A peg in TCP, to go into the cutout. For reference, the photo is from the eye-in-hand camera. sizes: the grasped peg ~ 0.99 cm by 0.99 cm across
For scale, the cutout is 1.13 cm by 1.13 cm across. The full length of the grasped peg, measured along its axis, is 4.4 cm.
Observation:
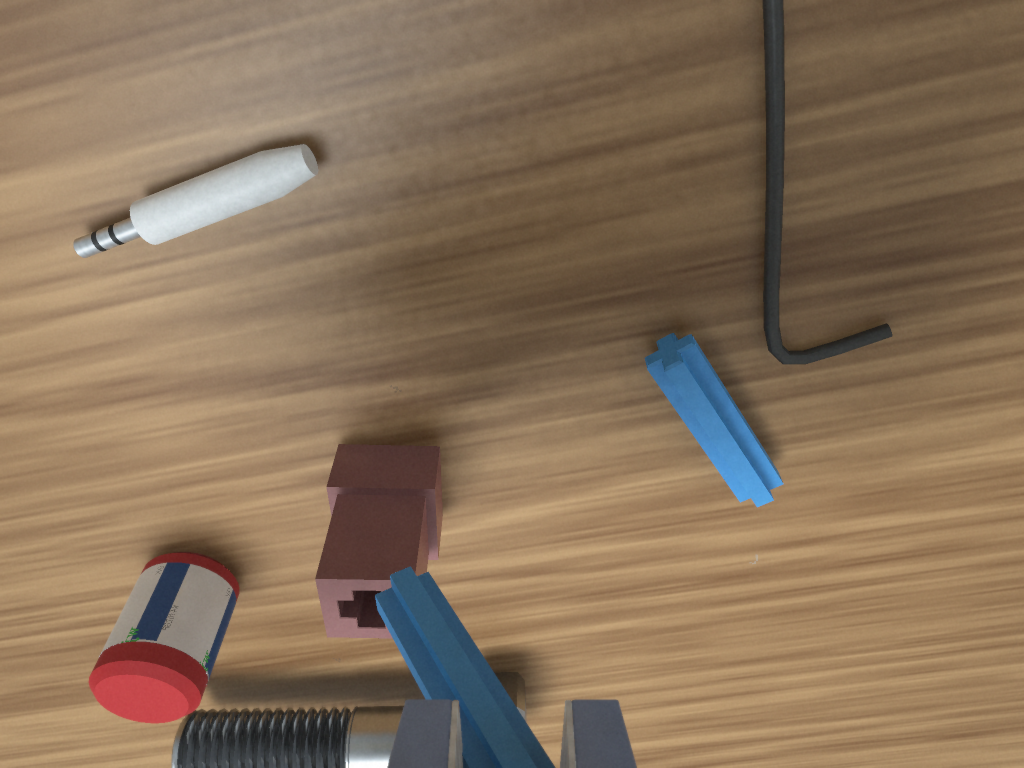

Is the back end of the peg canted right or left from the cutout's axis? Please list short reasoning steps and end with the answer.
Tip at [402, 588]
30 mm back along its center line: [485, 729]
If it were straight, that would be at [376, 765]
The difference has a component of 102.1 px right
At about 7.05 px/mm, that's 102.1 / 7.05 = 14.5 mm
Its back end leans asin(14.5 / 30) = 29° that way, so its tip points left
=> Right
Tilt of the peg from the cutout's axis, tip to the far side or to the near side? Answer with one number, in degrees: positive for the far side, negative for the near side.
11
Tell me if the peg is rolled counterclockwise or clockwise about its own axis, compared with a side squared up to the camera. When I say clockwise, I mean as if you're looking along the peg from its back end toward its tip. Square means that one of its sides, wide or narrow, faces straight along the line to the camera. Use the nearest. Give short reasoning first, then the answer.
Across its tip, its midline runs from [377, 599] to [425, 578]
Square to the camera, that would run from [379, 603] to [424, 574]
So it's rolled about 15° clockwise
=> Clockwise
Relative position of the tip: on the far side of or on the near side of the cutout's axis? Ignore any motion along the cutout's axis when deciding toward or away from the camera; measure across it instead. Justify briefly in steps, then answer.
Tip at [402, 588], cutout at [369, 610]
Gap along the axis ≈ 4.6 mm
Pushed straight in, it lands at [405, 567]
Its miss has a component of 46.8 px to the near side
Scale that way ≈ 3.42 px/mm
Offset = 46.8 / 3.42 = 13.7 mm
=> Near side
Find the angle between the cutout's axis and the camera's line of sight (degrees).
55
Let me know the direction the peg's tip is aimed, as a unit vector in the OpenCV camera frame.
[-0.51, -0.47, 0.72]
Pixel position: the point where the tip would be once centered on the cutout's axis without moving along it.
[365, 631]
